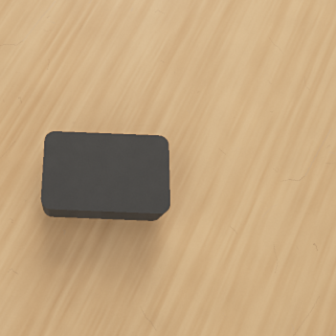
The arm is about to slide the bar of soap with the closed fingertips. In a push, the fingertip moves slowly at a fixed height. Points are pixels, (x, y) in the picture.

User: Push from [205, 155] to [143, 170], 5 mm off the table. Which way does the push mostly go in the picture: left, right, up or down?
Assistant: left

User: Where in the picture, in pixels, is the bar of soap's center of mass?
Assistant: [104, 176]

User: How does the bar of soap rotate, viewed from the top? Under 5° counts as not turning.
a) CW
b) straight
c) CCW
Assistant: b
